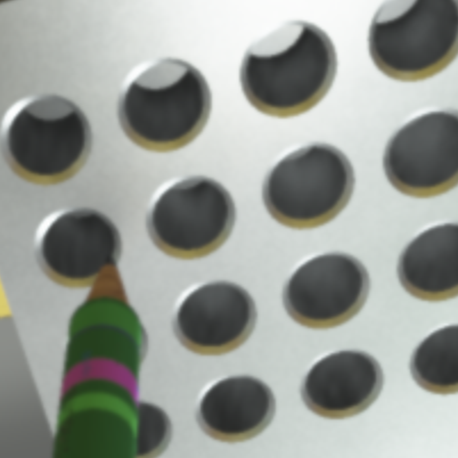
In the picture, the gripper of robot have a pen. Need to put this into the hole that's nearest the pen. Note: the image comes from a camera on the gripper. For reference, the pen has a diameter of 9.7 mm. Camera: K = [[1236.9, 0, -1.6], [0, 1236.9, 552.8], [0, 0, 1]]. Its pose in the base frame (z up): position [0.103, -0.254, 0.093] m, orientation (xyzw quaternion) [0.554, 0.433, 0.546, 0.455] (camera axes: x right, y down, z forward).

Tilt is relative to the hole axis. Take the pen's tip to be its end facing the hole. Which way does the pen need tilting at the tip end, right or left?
Left
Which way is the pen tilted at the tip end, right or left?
Right
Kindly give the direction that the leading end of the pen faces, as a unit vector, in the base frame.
[0.76, 0.22, -0.61]
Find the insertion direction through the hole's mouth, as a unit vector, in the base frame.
[0.79, 0.16, -0.59]
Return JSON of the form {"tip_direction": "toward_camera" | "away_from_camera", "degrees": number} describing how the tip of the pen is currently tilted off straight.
{"tip_direction": "toward_camera", "degrees": 2}
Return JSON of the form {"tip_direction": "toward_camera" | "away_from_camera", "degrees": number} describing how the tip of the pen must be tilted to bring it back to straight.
{"tip_direction": "away_from_camera", "degrees": 2}
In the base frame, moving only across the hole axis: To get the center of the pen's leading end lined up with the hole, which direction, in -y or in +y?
-y
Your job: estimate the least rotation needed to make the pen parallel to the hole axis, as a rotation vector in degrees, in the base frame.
[-2, -2, -3]
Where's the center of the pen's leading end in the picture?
(110, 257)
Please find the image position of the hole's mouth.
(78, 248)
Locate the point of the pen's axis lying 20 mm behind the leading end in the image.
(104, 330)
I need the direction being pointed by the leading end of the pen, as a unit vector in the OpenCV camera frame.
[0.11, -0.66, 0.74]
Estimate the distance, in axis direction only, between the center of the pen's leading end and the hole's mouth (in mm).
4.4
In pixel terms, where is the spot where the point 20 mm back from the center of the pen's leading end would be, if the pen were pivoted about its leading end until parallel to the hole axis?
(113, 324)
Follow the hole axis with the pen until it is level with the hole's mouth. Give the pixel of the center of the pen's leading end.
(110, 244)
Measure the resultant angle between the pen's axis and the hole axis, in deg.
4
